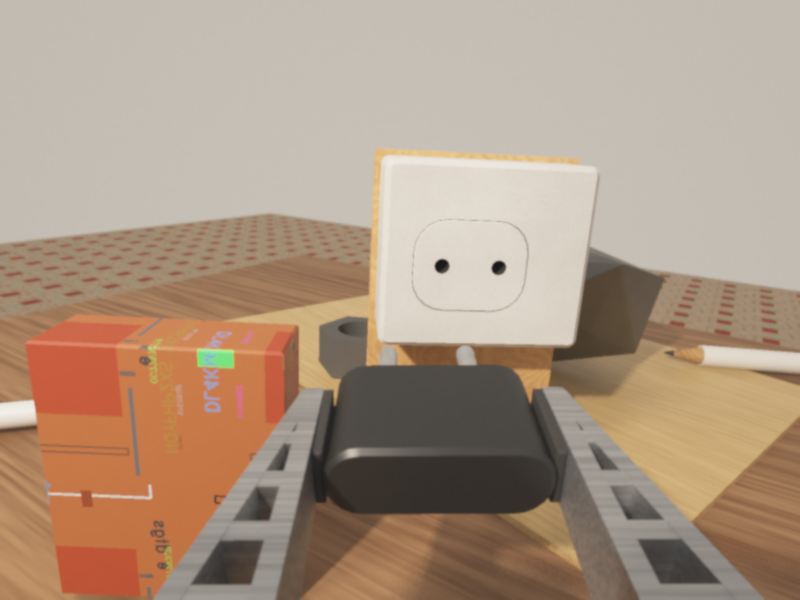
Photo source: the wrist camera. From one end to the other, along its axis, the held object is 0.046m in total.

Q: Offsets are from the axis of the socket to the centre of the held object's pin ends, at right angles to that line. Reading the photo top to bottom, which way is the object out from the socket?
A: Toward the bottom
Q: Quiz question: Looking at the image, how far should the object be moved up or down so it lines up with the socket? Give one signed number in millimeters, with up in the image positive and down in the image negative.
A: +10.6 mm
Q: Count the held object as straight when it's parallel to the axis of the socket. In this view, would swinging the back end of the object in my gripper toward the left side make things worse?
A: Yes
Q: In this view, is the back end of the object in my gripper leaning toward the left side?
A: Yes
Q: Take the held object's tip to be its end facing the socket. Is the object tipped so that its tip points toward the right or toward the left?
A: Its tip points toward the right.
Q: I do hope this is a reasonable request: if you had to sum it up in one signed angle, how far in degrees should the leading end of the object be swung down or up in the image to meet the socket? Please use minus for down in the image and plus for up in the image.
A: -8°
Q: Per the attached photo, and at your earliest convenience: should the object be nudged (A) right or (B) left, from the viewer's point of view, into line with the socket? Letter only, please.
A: A
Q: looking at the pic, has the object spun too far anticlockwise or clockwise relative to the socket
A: anticlockwise
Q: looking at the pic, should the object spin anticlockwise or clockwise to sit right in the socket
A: clockwise
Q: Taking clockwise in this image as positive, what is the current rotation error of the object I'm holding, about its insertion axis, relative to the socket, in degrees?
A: -4°
